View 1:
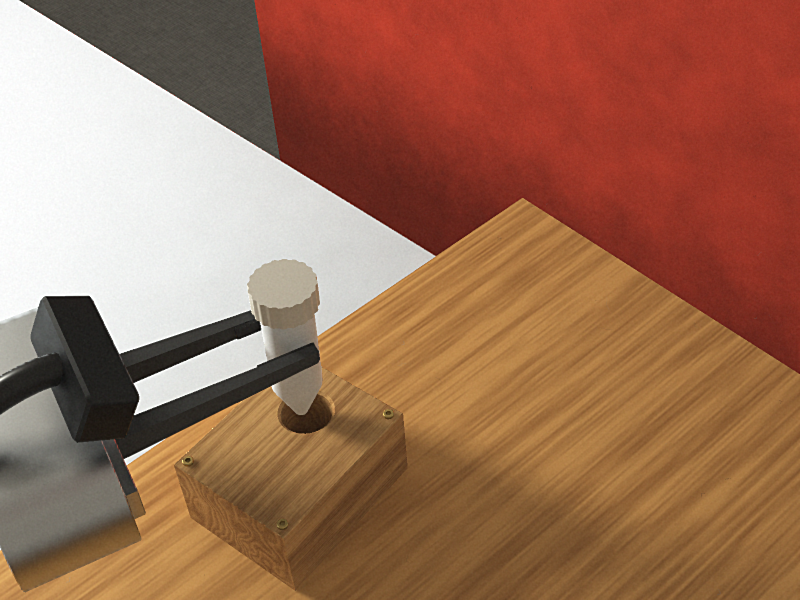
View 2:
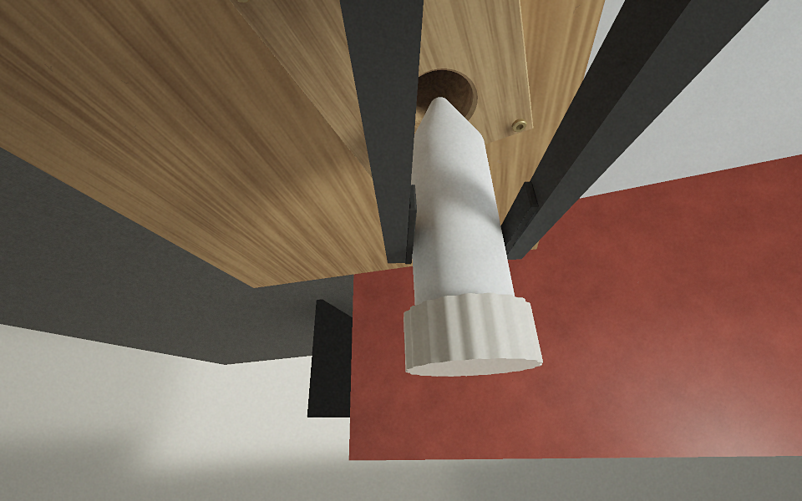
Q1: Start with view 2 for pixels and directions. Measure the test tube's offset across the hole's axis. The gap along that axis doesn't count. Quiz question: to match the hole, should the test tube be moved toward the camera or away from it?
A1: Away from it
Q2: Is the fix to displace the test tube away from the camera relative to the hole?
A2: Yes
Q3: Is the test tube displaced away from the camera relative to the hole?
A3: No
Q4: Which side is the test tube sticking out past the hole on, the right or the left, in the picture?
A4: right
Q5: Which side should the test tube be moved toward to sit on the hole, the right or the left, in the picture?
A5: left
